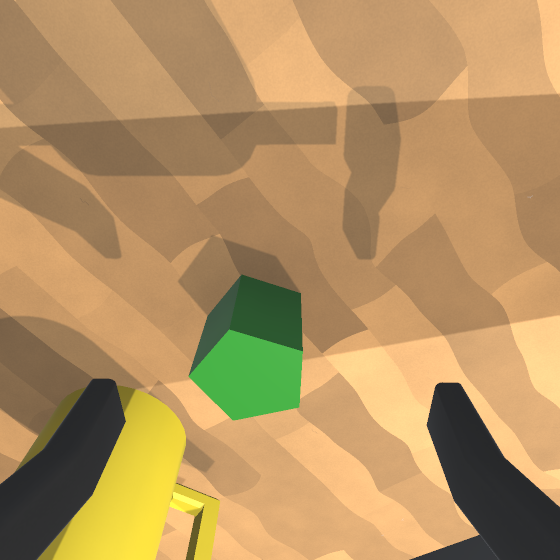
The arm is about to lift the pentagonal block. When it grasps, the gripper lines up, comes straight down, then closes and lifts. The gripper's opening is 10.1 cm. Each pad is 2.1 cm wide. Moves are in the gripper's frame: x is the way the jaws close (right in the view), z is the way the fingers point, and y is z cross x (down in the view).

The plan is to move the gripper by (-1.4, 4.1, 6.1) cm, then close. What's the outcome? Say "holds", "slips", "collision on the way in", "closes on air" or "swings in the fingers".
slips
